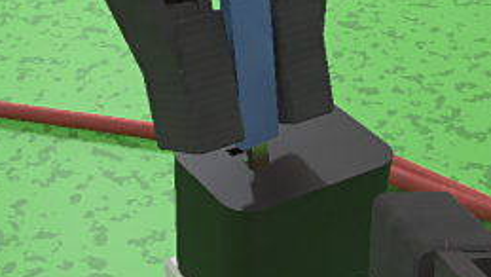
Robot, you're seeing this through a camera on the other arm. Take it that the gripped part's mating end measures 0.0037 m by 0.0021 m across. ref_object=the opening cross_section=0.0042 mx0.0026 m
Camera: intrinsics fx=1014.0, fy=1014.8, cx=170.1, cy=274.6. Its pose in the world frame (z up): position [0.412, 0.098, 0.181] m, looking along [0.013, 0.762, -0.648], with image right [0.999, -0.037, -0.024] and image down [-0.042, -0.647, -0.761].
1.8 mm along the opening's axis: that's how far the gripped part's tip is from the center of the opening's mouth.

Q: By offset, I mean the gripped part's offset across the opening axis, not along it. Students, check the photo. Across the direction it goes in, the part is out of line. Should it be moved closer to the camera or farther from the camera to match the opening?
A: Farther
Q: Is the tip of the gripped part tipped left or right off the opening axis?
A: right
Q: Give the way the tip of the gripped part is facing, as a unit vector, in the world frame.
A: [0.10, -0.06, -0.99]
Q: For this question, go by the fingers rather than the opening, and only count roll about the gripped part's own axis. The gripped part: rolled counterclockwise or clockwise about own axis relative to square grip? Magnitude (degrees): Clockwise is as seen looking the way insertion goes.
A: Can't tell exactly from this view: somewhere between 25 degrees clockwise and 19 degrees counterclockwise. A closer look or another angle would help.
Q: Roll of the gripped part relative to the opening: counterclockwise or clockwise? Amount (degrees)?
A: Can't tell exactly from this view: probably between 16 degrees clockwise and 28 degrees counterclockwise. I'd look again from closer, or from another side.
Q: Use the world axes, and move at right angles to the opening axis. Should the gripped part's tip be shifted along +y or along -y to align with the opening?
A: +y
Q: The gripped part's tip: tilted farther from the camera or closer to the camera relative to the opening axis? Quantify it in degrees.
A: closer, 3 degrees
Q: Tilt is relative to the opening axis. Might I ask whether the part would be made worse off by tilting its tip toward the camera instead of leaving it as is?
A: Yes
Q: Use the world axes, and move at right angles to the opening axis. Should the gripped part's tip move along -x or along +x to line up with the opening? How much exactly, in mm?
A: -x, 3 mm
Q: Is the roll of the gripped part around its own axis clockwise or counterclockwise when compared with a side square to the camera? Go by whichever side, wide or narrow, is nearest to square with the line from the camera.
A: counterclockwise
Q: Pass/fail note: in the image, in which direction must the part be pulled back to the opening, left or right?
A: Left
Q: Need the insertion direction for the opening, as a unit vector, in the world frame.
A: [0.00, 0.00, -1.00]
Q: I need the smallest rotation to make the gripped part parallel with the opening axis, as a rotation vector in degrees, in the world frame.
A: [4, 6, 0]
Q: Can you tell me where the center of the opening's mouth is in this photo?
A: x=237, y=150
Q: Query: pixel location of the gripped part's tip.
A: x=258, y=167
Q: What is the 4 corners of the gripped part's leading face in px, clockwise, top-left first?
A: x=248, y=168, x=263, y=161, x=269, y=165, x=254, y=172
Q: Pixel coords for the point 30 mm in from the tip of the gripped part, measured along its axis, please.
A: x=246, y=22
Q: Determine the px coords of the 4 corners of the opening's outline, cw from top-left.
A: x=225, y=150, x=242, y=144, x=249, y=150, x=232, y=156
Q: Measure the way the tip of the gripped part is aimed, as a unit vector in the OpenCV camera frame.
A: [0.13, 0.79, 0.60]
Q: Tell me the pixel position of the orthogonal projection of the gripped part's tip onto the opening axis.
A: x=237, y=143
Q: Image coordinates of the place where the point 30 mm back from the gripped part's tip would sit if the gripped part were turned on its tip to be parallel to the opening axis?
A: x=264, y=26
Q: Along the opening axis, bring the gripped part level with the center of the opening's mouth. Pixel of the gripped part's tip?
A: x=258, y=174
